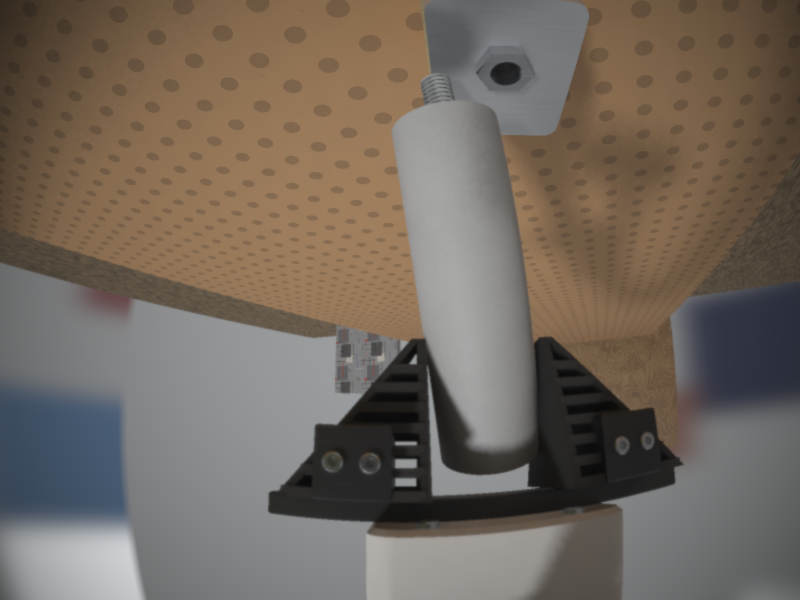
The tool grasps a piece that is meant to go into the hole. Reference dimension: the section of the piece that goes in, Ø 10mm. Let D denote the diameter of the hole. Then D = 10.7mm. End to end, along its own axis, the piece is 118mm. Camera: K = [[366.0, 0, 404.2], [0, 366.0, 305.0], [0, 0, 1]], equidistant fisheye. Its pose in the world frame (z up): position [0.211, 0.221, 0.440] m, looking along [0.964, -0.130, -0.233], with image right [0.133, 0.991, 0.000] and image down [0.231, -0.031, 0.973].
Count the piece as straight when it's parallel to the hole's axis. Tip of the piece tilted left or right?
Left
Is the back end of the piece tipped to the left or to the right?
right
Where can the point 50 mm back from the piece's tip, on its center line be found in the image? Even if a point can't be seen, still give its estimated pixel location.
(462, 227)
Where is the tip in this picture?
(435, 81)
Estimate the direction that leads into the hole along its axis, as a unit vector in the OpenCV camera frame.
[0.00, -0.97, 0.23]
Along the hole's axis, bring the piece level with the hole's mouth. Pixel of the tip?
(434, 77)
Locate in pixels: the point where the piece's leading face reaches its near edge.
(432, 73)
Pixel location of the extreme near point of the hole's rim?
(505, 62)
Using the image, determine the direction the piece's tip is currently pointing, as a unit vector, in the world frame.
[-0.26, -0.11, -0.96]
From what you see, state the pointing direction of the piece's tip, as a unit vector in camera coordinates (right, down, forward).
[-0.14, -0.99, -0.01]
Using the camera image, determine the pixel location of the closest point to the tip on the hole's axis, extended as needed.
(507, 77)
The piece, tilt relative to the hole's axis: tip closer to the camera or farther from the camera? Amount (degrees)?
Closer, 15.7 degrees
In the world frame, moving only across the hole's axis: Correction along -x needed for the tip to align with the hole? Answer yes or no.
Yes
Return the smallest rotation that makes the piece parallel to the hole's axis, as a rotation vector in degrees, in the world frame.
[6, -15, 0]
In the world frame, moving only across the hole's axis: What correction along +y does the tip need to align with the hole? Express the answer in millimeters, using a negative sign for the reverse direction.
23.3
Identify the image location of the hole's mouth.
(506, 74)
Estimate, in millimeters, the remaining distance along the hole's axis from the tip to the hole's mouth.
1.7 mm
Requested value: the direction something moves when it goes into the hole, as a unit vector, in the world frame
[0.00, 0.00, -1.00]
